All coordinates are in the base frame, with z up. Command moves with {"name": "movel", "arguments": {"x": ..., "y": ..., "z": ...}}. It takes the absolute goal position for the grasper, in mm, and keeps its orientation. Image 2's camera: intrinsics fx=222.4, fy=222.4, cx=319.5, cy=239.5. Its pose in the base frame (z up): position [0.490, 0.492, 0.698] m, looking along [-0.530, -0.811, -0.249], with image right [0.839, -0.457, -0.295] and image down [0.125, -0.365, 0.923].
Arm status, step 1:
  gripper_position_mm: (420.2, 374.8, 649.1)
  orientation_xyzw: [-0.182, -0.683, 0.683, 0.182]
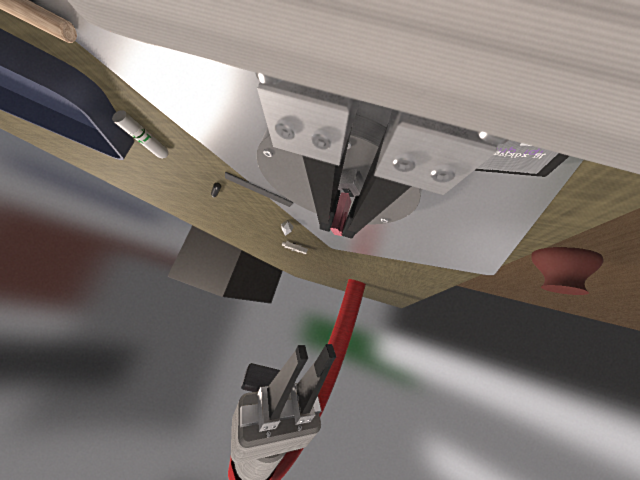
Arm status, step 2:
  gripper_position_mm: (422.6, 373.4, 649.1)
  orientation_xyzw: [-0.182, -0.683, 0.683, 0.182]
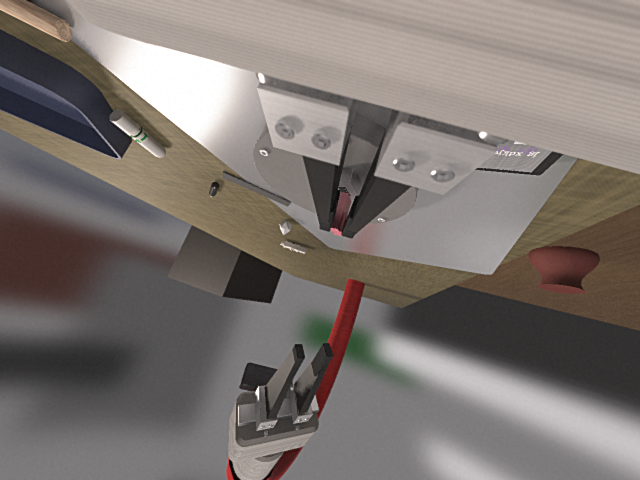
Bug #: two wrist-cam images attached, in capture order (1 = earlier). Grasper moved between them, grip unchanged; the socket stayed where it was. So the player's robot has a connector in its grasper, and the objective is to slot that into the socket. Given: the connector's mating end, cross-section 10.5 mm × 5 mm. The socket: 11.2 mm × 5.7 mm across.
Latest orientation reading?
[-0.182, -0.683, 0.683, 0.182]
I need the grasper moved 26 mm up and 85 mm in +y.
{"name": "movel", "arguments": {"x": 422.6, "y": 458.4, "z": 675.1}}
